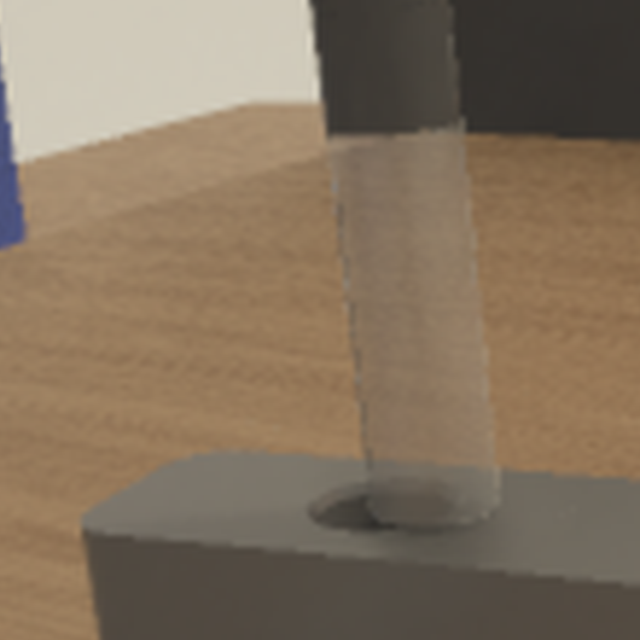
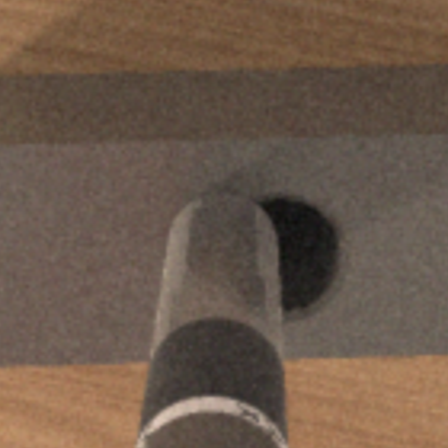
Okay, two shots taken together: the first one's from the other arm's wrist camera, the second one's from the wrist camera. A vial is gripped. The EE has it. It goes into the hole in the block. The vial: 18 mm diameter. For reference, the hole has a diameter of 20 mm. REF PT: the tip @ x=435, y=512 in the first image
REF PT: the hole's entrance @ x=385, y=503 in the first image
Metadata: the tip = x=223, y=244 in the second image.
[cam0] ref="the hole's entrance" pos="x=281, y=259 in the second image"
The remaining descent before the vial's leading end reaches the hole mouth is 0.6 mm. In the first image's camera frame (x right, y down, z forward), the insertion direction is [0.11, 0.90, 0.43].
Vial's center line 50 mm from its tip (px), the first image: x=397, y=161
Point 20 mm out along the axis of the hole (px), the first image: x=372, y=370
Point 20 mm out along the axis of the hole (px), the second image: x=282, y=303
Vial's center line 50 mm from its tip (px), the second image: x=216, y=367
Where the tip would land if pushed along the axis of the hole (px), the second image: x=223, y=243
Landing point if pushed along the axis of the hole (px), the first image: x=436, y=516
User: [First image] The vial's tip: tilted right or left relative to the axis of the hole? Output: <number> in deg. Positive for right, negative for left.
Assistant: +1
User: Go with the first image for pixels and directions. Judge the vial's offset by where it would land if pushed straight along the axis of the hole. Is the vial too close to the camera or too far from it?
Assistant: Too close
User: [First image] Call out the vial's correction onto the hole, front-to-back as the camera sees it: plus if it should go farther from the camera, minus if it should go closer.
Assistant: +7.3 mm
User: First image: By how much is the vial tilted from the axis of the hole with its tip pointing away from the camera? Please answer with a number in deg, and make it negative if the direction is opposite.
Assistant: 0
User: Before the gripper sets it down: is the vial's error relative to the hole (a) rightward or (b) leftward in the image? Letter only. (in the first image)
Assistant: a
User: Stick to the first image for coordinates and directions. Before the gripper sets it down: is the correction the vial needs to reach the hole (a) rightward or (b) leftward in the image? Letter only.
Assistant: b
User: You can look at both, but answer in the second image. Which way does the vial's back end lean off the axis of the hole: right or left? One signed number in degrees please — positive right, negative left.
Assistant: +1
